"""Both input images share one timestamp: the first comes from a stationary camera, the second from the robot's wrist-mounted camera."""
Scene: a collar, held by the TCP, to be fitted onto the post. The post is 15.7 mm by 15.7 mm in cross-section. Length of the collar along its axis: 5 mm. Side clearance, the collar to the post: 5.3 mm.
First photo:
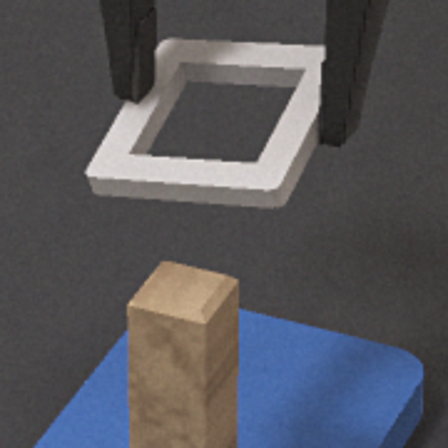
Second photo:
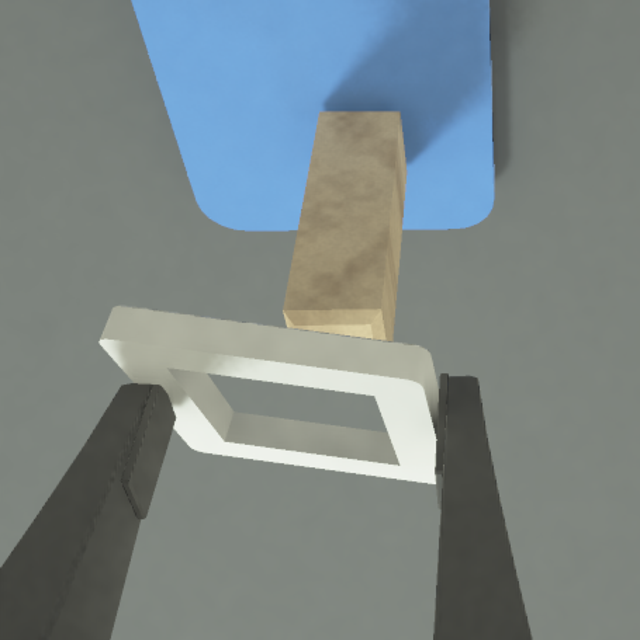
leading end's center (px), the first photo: (224, 130)
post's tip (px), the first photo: (183, 284)
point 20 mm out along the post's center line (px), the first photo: (183, 193)
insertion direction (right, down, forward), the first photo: [0.01, 0.87, 0.49]
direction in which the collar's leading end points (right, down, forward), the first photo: [0.27, 0.77, 0.58]
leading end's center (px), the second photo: (302, 388)
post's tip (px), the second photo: (337, 348)
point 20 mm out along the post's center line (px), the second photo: (324, 449)
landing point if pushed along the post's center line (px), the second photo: (320, 269)
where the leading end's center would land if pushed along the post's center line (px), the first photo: (223, 233)

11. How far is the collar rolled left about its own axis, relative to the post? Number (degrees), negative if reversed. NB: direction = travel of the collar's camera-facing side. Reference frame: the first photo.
0

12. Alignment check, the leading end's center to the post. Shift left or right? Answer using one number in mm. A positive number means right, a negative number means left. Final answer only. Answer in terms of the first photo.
-7.6

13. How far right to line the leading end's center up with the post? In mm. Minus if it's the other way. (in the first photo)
-7.6

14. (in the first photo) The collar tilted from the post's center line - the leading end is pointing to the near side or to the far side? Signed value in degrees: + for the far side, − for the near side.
8

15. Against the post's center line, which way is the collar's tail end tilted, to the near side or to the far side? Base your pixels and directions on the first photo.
near side

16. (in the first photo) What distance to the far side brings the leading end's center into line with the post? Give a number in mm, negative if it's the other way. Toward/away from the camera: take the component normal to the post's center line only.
-17.5

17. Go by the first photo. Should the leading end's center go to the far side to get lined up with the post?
no

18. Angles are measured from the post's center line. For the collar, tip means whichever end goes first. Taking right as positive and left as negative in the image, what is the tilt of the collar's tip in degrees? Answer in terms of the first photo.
15°

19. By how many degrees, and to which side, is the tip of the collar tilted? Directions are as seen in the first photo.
15° to the right

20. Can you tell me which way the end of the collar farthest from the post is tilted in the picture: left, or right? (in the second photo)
Left

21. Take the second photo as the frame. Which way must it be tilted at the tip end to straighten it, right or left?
left

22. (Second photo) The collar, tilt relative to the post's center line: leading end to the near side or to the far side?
near side
